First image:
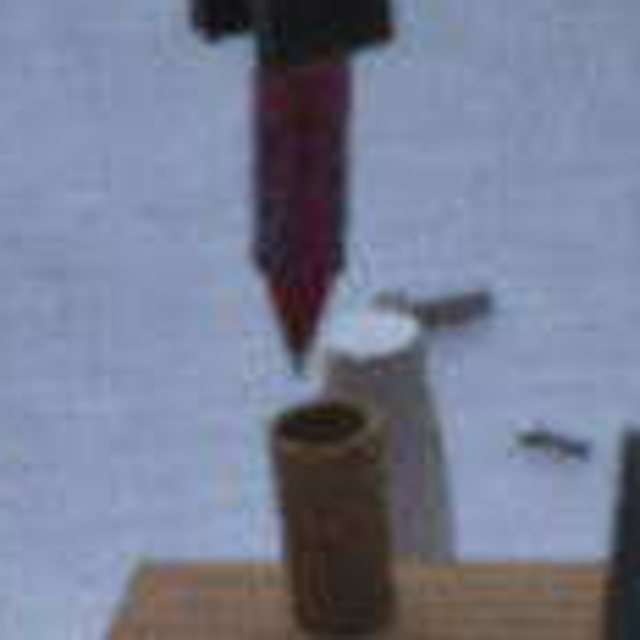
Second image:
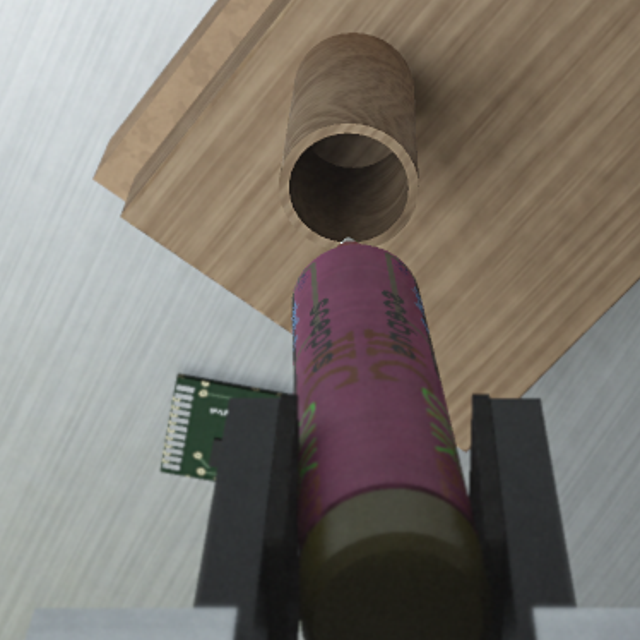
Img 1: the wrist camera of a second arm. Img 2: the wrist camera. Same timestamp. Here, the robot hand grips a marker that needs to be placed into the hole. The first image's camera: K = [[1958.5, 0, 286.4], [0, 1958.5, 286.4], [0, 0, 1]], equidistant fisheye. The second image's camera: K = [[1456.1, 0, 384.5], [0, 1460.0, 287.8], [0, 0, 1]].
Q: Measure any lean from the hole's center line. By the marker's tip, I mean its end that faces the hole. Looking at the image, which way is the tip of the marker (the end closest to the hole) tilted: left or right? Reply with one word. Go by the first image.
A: left
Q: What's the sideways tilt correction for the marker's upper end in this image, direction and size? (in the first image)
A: Left, 7°
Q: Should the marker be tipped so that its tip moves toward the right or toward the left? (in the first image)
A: Its tip should move toward the right.
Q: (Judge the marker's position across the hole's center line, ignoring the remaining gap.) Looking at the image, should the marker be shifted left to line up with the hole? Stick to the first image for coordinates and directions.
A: No
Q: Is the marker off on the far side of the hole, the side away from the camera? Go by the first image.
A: No
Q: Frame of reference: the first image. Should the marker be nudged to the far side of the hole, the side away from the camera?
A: Yes
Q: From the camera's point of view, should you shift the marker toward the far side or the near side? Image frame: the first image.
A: The far side
